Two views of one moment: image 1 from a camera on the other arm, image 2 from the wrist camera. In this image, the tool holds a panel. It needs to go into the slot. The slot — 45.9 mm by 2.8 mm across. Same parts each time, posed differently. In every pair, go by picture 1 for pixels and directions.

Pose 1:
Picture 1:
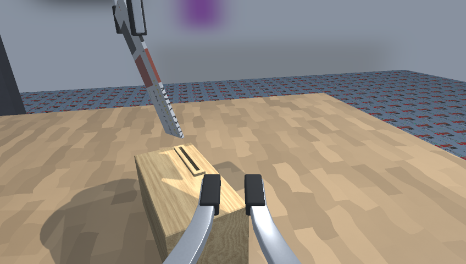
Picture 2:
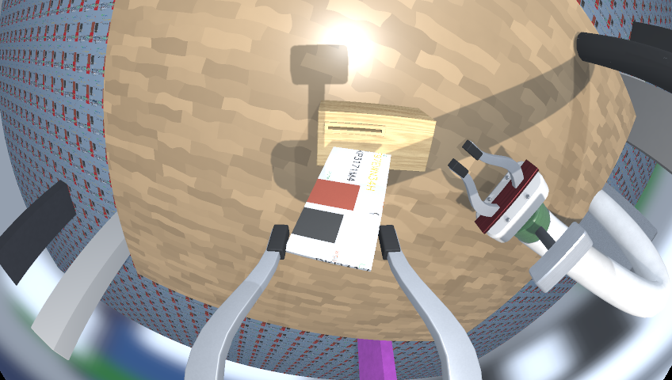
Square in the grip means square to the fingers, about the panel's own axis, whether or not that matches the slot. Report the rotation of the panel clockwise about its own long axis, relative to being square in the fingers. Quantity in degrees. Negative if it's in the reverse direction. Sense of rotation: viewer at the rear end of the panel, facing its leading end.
-1.6
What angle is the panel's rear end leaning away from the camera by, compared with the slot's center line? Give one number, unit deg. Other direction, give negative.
11.1
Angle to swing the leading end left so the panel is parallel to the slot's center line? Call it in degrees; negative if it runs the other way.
16.0
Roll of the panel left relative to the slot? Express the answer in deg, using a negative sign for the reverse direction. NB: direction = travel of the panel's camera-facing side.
-2.8
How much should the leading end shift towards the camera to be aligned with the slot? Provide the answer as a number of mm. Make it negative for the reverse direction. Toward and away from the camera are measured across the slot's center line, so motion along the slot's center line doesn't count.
-6.6

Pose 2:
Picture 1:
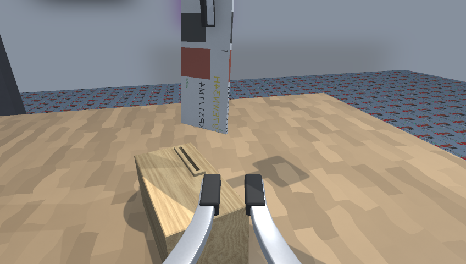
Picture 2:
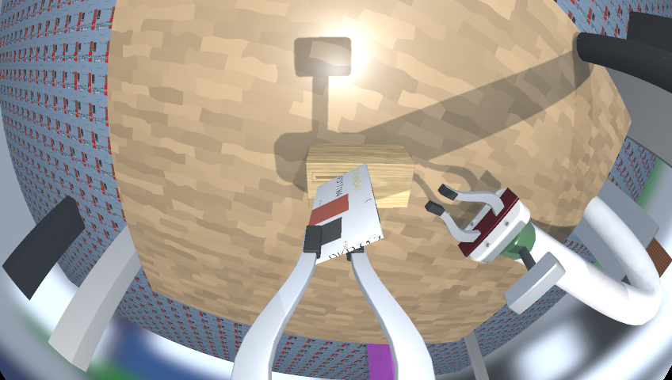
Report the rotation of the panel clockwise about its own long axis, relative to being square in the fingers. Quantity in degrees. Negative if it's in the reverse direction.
-29.3
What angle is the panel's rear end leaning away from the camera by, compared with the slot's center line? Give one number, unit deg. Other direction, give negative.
4.2
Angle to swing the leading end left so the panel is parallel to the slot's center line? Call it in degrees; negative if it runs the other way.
-5.1
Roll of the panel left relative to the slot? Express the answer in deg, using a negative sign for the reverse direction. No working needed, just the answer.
-29.4
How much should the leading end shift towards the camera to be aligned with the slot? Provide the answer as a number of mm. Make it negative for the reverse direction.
3.7

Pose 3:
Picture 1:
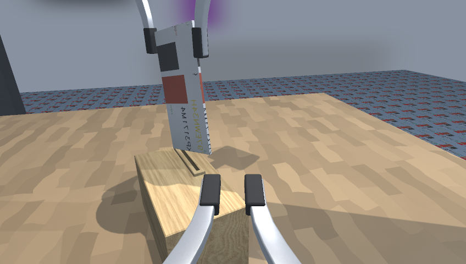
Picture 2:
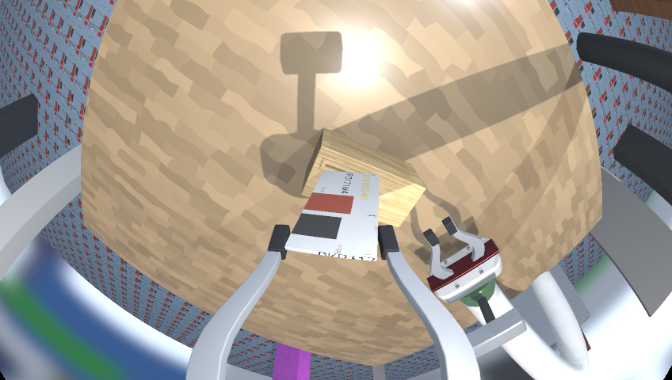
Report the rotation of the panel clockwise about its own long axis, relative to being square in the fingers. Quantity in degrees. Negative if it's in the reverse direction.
0.3
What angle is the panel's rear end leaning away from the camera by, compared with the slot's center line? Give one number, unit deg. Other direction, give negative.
10.1
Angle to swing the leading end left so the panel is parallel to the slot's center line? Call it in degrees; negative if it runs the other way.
3.0
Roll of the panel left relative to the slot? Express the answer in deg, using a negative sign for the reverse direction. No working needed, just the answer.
-22.5
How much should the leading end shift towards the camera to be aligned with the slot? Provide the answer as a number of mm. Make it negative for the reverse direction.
2.0

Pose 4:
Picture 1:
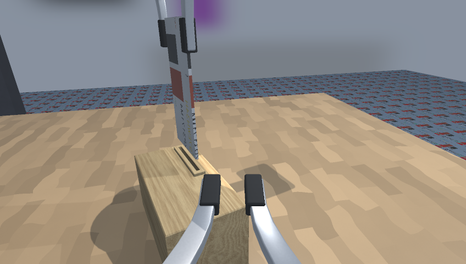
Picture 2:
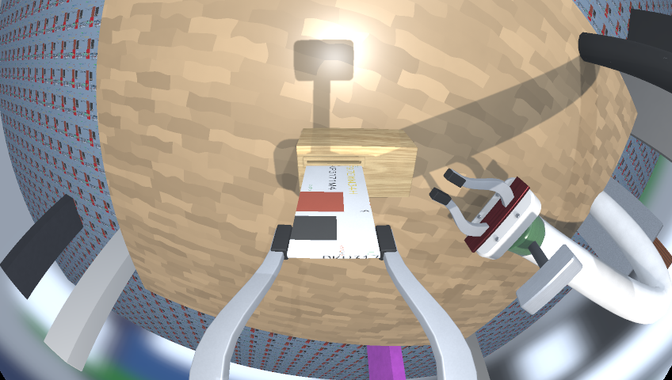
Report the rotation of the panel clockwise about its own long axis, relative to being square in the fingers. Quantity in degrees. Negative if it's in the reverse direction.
0.0
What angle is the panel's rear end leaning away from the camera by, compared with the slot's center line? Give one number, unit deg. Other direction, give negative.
0.0
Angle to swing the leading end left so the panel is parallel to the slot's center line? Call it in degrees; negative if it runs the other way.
0.0
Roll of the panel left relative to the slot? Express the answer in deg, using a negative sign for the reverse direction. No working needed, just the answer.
0.0
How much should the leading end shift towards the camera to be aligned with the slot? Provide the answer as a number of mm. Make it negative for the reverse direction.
0.0

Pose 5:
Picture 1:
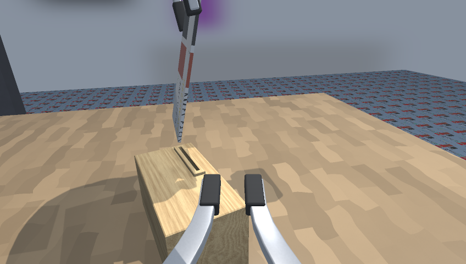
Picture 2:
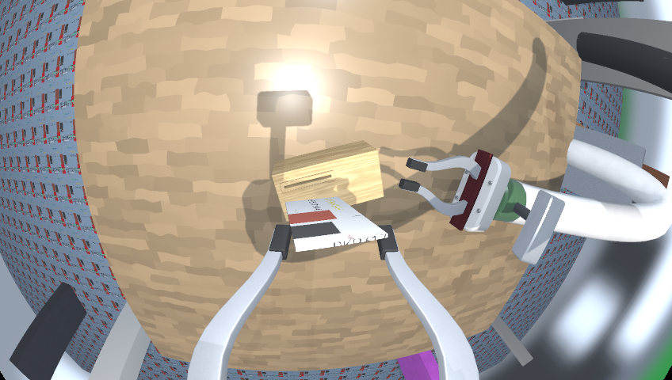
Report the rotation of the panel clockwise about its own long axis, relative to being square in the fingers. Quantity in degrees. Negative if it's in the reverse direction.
-3.4
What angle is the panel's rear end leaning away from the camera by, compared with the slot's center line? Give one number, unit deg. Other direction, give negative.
-4.1
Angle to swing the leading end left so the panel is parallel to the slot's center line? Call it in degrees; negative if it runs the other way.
-12.4
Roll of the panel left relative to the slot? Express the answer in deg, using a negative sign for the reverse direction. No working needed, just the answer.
10.9
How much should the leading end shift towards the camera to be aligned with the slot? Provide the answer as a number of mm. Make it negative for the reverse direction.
-1.9

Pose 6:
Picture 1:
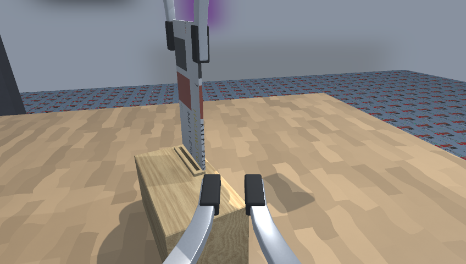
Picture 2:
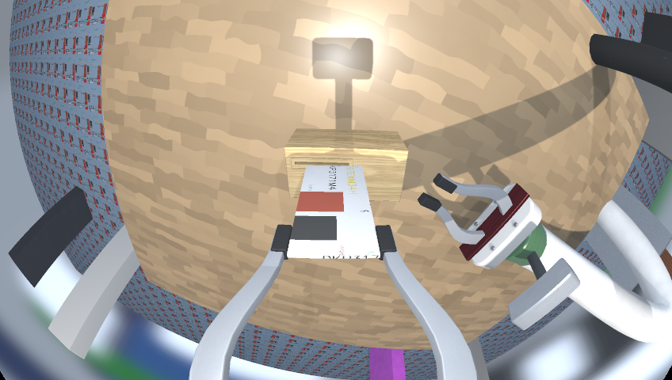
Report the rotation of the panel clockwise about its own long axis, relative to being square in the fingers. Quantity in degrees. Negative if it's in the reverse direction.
0.0
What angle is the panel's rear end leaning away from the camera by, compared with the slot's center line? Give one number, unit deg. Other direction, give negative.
-2.9
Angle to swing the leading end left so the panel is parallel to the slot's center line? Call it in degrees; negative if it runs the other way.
-1.3
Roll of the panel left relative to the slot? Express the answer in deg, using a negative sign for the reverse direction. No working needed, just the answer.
0.0
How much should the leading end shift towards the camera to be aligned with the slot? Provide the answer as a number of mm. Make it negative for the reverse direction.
-10.1
